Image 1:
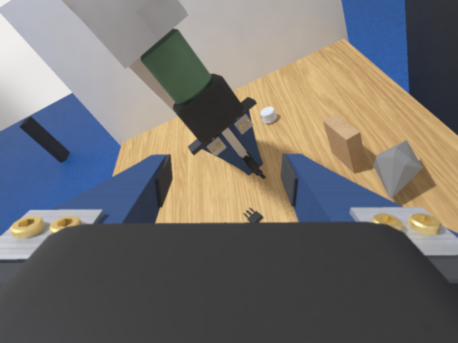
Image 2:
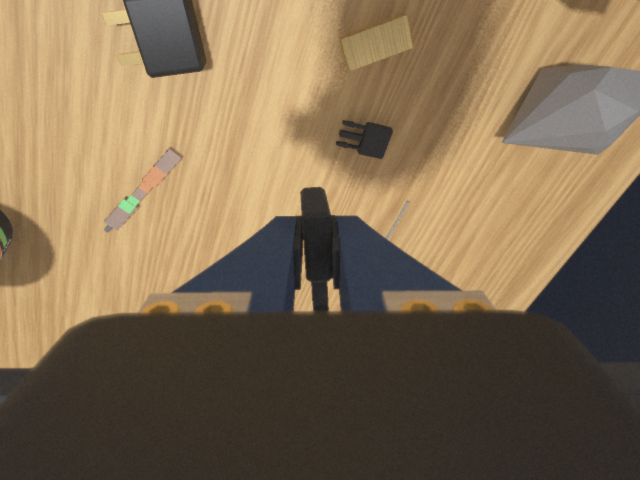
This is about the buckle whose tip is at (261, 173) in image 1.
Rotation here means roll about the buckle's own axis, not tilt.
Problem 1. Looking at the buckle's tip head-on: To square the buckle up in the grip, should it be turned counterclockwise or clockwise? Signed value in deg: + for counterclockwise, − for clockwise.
2.9
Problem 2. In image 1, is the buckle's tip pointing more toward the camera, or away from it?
toward
